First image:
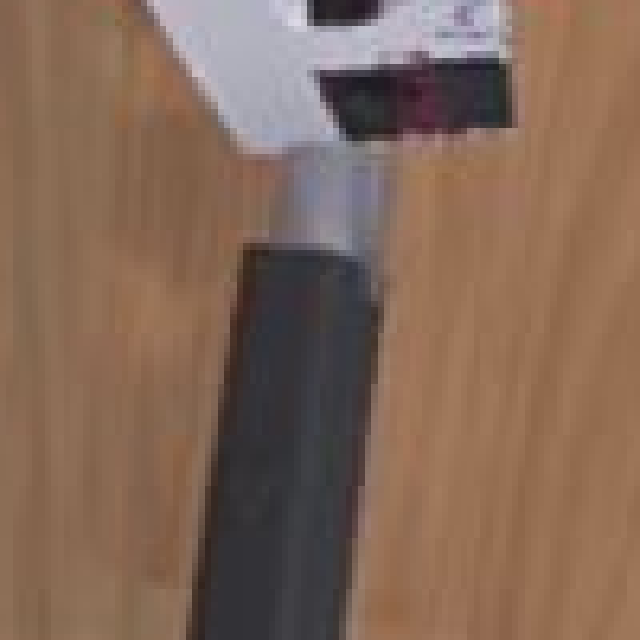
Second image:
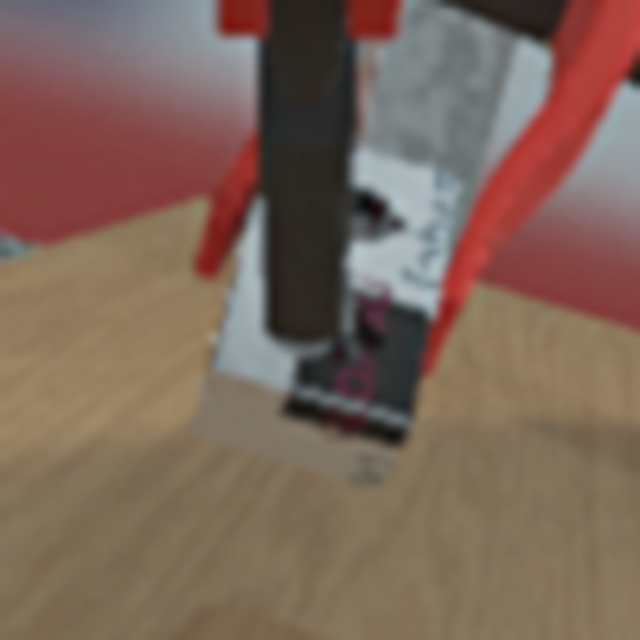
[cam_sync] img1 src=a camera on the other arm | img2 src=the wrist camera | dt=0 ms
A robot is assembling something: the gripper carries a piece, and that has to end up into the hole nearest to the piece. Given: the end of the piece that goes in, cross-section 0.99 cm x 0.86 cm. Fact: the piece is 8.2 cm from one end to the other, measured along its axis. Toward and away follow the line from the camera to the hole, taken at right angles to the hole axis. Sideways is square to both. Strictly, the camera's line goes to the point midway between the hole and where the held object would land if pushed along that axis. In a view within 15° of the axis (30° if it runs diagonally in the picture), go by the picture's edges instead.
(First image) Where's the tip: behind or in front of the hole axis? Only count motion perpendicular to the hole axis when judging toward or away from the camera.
behind

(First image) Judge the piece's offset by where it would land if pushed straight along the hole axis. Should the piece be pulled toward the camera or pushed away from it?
pulled

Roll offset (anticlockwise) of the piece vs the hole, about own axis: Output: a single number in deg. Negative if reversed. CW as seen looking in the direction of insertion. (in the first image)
+12

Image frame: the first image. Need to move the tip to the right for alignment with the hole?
yes

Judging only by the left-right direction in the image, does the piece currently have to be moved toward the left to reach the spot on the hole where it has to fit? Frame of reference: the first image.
No

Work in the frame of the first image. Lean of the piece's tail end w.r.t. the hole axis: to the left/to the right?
left

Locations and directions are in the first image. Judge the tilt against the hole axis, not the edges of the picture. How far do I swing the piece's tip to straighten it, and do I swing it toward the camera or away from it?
8°, away from the camera

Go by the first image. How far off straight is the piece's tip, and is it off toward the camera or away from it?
8°, toward the camera

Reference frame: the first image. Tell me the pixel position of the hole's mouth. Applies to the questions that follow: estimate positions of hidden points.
x=372, y=98

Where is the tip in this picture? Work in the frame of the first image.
x=330, y=155

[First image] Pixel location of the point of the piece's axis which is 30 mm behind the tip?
x=283, y=511

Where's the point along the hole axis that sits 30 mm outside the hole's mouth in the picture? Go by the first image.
x=388, y=453

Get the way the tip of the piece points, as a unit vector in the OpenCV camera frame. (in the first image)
[0.13, -0.96, 0.25]

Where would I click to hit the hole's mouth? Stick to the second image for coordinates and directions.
x=337, y=327

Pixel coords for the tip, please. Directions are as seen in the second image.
x=304, y=325

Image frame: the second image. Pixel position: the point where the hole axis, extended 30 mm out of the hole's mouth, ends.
x=399, y=190

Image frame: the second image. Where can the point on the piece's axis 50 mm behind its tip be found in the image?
x=307, y=86

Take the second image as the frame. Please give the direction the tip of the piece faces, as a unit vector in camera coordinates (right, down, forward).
[-0.01, 0.55, 0.84]

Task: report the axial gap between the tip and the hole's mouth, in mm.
3.5 mm

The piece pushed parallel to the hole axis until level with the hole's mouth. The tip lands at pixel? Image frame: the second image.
x=298, y=339

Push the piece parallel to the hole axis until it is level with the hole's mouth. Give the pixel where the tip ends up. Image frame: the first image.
x=329, y=117

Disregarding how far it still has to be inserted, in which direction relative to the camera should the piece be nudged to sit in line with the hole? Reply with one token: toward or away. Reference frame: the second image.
away

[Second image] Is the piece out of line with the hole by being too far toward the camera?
Yes
